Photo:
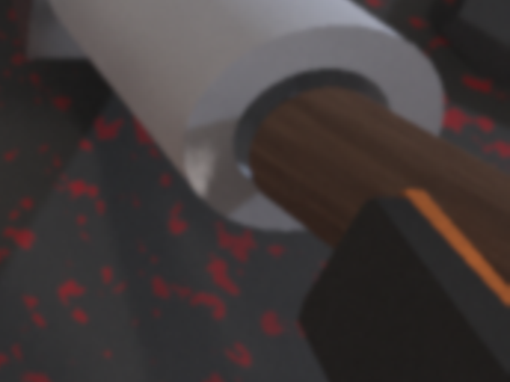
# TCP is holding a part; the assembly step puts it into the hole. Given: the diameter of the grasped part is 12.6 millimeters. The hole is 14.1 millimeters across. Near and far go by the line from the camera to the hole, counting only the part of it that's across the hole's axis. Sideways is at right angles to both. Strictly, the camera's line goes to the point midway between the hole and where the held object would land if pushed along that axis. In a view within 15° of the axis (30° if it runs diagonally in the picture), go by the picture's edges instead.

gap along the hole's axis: 1.7 mm
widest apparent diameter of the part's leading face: 103 px
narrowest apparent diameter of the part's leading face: 82 px
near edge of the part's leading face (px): [274, 113]
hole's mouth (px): [310, 132]
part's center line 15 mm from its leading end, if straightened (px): [406, 240]
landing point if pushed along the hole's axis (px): [295, 132]

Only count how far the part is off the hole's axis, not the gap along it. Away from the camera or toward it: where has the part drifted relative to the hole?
Toward it

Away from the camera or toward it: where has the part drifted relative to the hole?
Toward it
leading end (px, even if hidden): [305, 142]

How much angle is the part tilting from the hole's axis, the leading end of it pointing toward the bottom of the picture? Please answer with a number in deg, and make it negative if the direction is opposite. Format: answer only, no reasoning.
8

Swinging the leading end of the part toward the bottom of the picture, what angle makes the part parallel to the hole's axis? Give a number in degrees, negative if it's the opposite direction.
-8
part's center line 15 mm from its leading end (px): [426, 220]
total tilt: 8°
